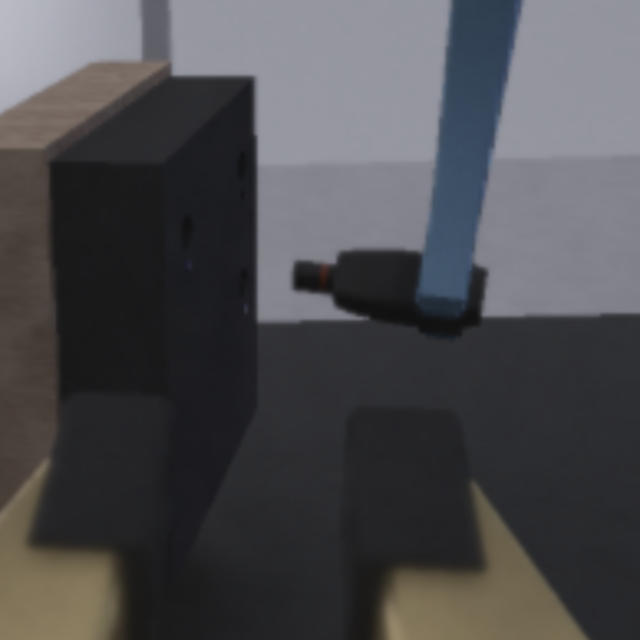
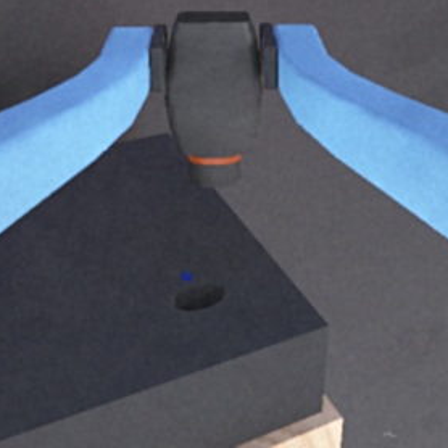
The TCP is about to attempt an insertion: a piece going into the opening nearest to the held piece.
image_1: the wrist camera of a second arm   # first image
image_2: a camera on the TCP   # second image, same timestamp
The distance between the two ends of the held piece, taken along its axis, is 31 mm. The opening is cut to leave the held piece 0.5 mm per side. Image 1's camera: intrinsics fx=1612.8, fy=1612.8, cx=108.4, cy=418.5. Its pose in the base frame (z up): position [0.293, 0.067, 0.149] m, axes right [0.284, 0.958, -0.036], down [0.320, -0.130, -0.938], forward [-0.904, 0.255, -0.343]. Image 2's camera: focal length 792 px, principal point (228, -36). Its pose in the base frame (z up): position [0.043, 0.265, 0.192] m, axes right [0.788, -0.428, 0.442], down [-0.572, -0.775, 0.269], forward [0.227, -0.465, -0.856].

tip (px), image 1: (294, 275)
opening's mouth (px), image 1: (186, 233)
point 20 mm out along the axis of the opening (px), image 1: (303, 235)
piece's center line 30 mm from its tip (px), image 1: (477, 297)
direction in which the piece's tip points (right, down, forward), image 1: [-0.97, -0.14, 0.21]
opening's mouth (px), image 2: (199, 297)
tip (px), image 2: (215, 181)
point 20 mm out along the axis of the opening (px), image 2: (201, 200)
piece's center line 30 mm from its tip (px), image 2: (213, 22)
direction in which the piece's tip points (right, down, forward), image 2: [0.01, 0.98, 0.20]
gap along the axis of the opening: 19 mm
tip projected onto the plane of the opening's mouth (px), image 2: (212, 271)
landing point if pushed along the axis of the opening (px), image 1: (181, 271)
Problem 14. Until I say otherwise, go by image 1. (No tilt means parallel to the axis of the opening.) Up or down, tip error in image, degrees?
Up 5°
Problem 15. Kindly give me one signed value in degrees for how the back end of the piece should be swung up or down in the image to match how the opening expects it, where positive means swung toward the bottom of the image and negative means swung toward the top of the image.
-5°
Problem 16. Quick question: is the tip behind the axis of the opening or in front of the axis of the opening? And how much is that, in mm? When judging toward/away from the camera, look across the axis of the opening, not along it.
in front, 4 mm
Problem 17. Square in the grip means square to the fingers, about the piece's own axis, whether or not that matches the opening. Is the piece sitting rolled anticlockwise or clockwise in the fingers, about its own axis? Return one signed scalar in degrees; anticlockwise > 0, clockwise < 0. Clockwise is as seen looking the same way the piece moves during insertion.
-1
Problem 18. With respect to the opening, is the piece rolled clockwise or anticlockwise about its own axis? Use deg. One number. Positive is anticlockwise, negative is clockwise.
-26
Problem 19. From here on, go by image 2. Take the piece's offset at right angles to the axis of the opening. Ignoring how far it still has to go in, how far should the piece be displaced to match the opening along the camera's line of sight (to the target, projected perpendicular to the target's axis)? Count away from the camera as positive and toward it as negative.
-7 mm
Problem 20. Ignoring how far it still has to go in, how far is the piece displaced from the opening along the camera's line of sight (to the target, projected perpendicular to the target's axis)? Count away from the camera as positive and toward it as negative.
+7 mm
